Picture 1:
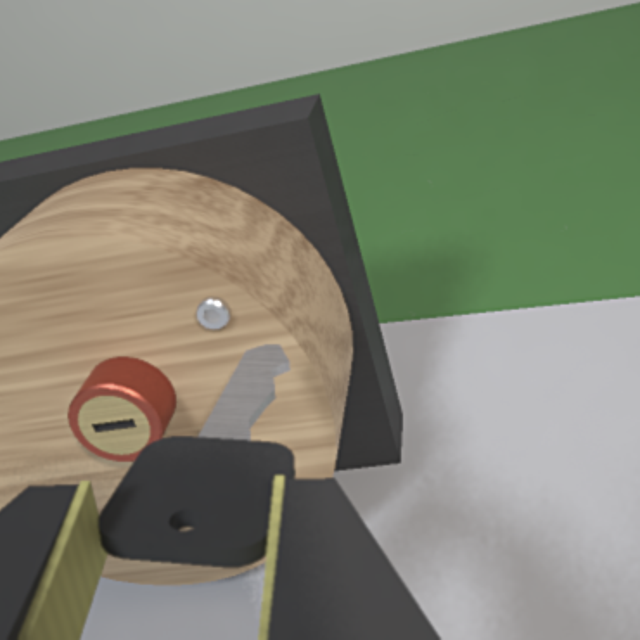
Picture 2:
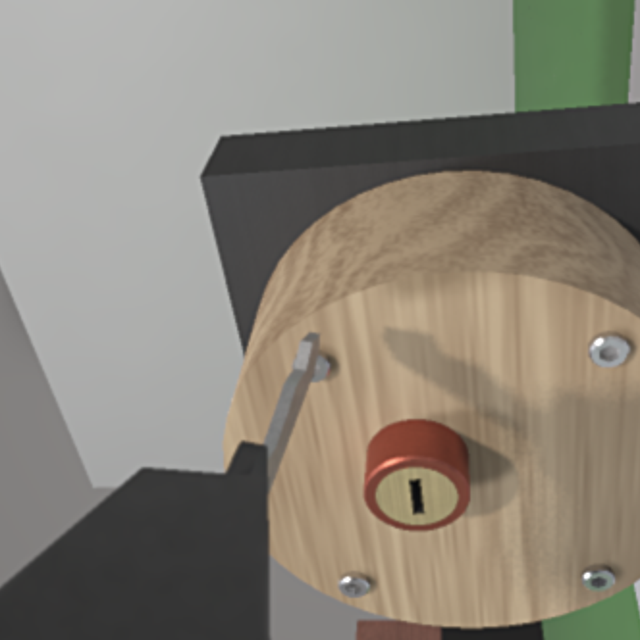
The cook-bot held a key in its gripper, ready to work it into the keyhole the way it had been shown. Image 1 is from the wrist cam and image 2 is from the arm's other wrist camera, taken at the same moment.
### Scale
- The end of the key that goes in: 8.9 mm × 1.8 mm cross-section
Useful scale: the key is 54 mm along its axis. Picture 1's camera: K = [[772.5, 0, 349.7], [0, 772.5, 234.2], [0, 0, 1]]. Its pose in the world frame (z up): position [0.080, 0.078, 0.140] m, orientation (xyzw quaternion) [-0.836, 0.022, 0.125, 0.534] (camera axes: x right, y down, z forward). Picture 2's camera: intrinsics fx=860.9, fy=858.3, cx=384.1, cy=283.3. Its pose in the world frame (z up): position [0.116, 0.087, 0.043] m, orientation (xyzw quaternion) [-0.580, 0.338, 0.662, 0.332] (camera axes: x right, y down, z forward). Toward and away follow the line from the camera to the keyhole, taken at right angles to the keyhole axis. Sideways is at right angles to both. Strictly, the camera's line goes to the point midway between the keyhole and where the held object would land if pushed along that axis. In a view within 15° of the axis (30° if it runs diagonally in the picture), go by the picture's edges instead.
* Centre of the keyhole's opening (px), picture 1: [114, 425]
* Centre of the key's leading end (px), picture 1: [273, 348]
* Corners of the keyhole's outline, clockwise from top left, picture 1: [91, 424], [133, 418], [137, 427], [95, 432]
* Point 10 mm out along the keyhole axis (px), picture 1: [94, 459]
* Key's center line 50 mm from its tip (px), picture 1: [184, 531]
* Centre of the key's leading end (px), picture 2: [314, 339]
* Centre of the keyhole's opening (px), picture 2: [416, 496]
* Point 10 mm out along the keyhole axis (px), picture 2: [415, 540]
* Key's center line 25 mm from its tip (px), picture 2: [270, 451]
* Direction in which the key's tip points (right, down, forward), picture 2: [0.17, -0.56, 0.81]
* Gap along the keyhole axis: 1.2 mm
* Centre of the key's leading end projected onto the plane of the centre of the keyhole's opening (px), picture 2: [315, 334]
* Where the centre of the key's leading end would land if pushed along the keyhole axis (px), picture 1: [274, 345]
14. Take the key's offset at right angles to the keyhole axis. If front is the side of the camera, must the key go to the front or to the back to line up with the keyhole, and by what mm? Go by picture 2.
To the back, 34.9 mm.
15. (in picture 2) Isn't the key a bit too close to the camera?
Yes
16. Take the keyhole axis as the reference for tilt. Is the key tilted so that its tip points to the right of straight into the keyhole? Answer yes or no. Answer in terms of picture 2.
yes
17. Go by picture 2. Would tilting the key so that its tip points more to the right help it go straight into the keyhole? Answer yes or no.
no
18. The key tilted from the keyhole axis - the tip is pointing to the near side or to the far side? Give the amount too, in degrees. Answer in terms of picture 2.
Near side, 1 degree
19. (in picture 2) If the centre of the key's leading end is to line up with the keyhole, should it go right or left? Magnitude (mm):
Right, 19.7 mm
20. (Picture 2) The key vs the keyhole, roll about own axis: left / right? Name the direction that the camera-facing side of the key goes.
Right
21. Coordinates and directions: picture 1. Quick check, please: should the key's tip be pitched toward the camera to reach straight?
Yes
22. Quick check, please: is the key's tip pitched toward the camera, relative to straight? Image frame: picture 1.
No
